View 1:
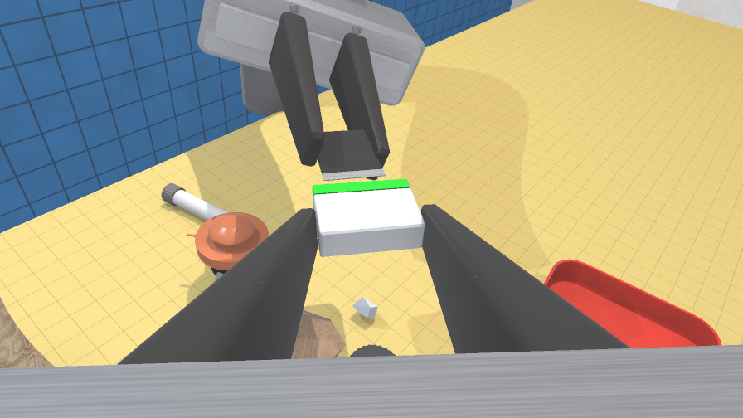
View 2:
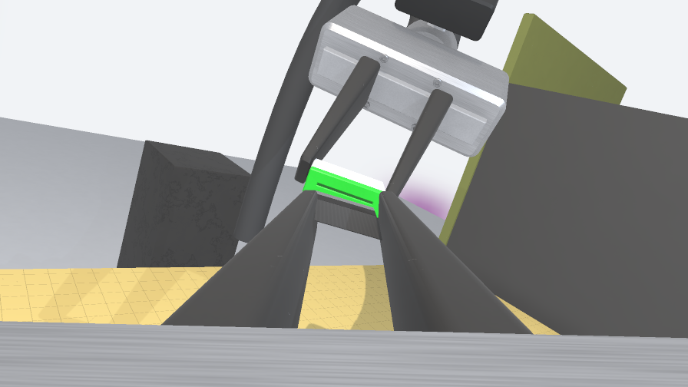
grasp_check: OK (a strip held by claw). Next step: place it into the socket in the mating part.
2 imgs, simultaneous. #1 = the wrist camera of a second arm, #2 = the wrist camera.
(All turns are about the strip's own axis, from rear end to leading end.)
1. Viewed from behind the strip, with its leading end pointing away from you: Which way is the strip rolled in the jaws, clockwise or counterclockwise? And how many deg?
Clockwise, 17°

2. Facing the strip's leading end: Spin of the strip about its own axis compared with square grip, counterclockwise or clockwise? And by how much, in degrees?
Counterclockwise, 17°

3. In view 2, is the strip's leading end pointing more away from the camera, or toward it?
Away

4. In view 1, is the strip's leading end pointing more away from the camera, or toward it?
Toward
